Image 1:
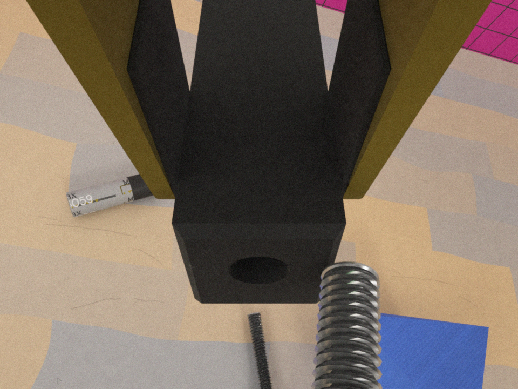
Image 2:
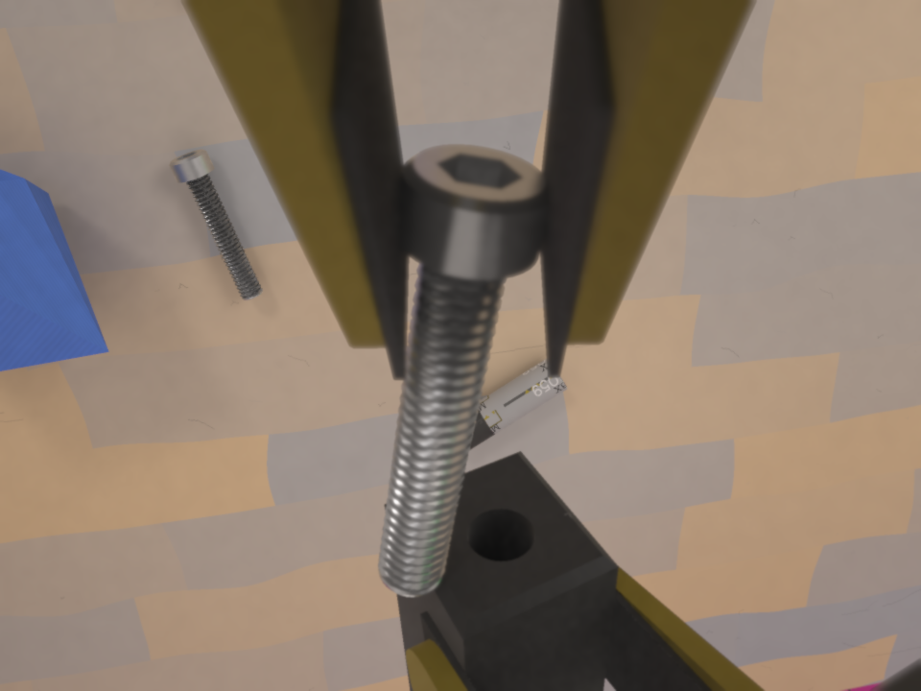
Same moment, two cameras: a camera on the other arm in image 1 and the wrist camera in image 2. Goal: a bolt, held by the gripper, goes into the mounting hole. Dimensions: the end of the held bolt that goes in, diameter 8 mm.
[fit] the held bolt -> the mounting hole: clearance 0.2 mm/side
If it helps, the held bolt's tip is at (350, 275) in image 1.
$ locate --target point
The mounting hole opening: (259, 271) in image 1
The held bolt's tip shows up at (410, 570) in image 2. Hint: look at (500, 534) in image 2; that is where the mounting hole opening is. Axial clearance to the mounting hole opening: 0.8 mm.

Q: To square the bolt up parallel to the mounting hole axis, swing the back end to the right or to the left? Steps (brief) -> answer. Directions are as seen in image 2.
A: Tip at (410, 570)
50 mm back along its center line: (479, 176)
If it were straight, that would be at (362, 169)
The difference has a component of 115.6 px to the right
At about 12.36 px/mm, that's 115.6 / 12.36 = 9.4 mm
Its back end leans asin(9.4 / 50) = 11° that way, so its tip points to the left
=> Left
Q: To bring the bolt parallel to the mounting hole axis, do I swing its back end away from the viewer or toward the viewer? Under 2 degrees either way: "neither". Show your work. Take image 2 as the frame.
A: If it were straight, the bolt would be seen about 39° from end-on
It's seen about 38° from end-on
Its back end leans 39 - 38 = 1° toward the viewer, so its tip points away from the viewer
=> neither
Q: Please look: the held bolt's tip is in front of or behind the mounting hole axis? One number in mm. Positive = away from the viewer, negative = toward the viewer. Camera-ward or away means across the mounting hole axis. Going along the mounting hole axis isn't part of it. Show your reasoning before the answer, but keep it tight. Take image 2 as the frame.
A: Image 2: tip at (410, 570), mounting hole at (500, 534)
Image 1: tip at (350, 275), mounting hole at (259, 271)
Let g be the gap along the axis, d the offset away from image 2's camera, and s the offset to the right in image 2
s ≈ -11.2 mm
In image 2 it looks -4.1 mm out along the axis: 0.66 g + 0.75 d + 0.07 s = -4.1
In image 1 it looks 0.6 mm out along the axis: 0.9 g + 0.4 d - 0.18 s = 0.6
Solving: g = 0.6 mm, d = -5.0 mm
=> -5.0
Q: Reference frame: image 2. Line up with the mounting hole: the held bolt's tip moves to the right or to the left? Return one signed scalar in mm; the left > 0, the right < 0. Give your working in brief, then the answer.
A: Tip at (410, 570), mounting hole at (500, 534)
Gap along the axis ≈ 0.8 mm
Pushed straight in, it lands at (410, 575)
Its miss has a component of 92.4 px to the left
Scale that way ≈ 8.21 px/mm
Offset = 92.4 / 8.21 = 11.3 mm
=> -11.3
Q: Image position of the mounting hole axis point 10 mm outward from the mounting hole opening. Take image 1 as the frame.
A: (259, 344)
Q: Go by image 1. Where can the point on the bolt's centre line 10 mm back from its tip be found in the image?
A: (347, 347)
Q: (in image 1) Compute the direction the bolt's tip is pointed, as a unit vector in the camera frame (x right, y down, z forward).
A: [0.17, -0.75, 0.65]
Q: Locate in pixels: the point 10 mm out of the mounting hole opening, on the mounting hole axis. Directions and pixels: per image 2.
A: (500, 476)
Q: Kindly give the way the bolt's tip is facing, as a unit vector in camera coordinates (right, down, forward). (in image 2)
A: [-0.15, 0.81, 0.57]
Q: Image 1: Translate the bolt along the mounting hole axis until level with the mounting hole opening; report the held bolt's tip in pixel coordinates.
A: (349, 270)
